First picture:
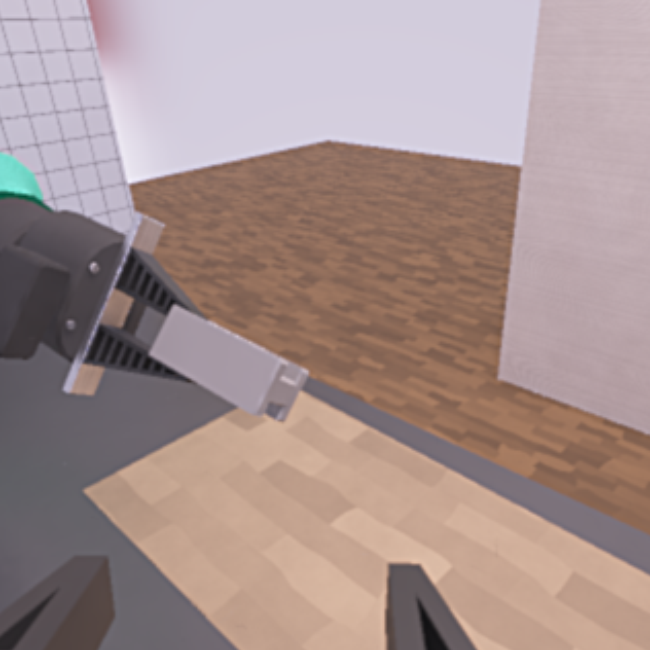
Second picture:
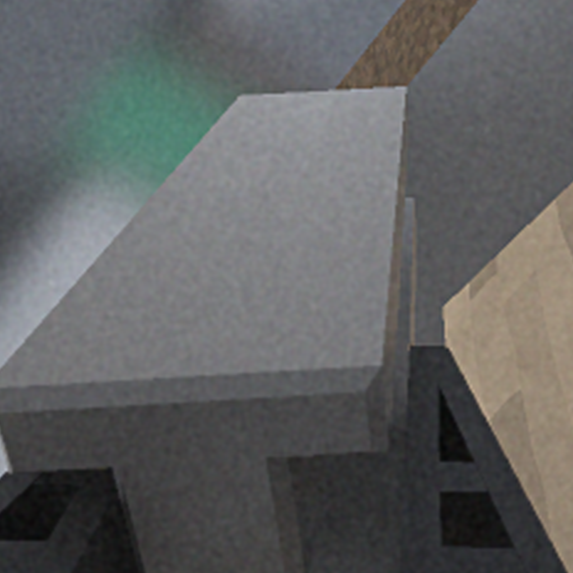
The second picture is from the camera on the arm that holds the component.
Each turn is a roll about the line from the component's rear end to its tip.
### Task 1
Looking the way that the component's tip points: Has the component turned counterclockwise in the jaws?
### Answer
Yes
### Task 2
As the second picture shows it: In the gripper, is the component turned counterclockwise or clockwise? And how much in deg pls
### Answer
Counterclockwise, 5 deg
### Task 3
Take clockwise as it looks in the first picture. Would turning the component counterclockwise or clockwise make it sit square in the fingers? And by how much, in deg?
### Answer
Counterclockwise, 5 deg
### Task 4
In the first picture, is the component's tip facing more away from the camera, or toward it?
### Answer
Toward
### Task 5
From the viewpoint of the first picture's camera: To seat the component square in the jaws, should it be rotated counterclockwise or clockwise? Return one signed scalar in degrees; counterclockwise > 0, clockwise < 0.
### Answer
5
